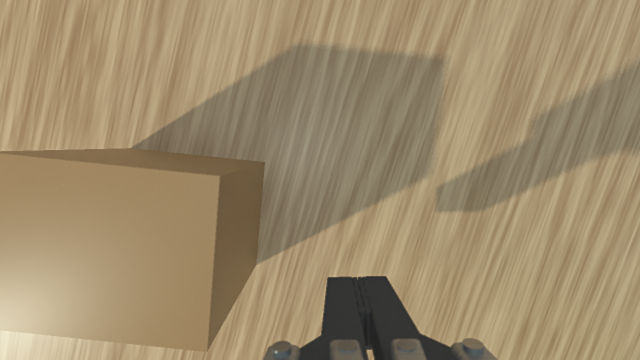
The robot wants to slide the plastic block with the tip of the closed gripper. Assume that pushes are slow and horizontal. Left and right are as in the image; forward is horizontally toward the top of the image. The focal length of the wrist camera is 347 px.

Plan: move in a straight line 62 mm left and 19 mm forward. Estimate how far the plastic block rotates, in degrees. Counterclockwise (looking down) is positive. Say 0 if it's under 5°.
0

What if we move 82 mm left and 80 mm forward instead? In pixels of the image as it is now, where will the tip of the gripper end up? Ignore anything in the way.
(127, 72)

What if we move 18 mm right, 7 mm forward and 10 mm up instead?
(414, 285)

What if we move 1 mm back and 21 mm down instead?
(352, 274)

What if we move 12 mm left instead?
(325, 292)

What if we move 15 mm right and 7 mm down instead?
(394, 284)

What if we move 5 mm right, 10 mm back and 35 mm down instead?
(361, 282)
